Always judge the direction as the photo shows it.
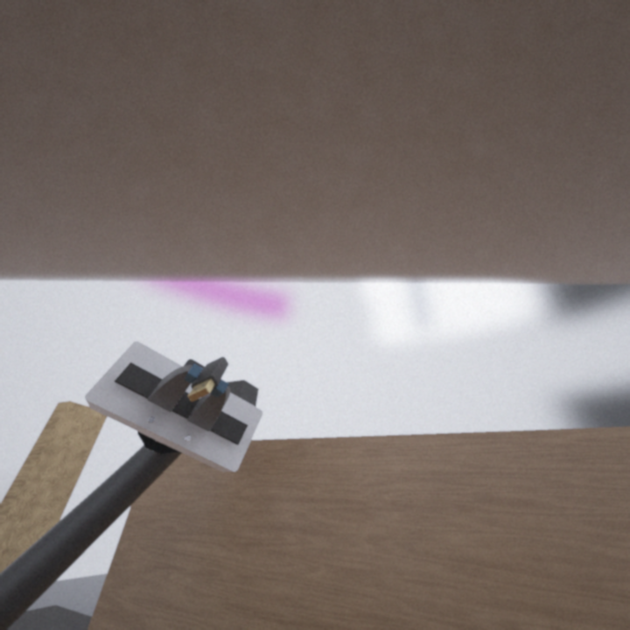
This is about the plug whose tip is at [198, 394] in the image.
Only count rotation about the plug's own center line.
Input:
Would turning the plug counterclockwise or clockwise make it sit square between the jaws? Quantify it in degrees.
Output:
Counterclockwise, 30°
